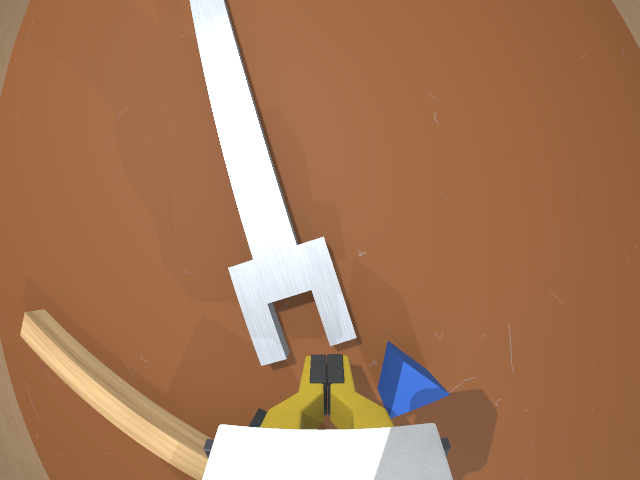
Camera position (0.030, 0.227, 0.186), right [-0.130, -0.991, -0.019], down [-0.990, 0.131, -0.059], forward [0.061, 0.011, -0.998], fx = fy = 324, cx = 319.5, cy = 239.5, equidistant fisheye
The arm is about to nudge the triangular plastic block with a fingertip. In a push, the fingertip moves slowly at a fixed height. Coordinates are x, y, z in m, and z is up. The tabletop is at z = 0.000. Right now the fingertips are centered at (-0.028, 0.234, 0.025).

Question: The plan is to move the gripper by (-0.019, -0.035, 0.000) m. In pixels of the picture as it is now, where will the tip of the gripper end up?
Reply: (396, 394)

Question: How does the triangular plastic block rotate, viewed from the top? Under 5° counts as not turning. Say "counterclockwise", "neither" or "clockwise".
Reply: counterclockwise
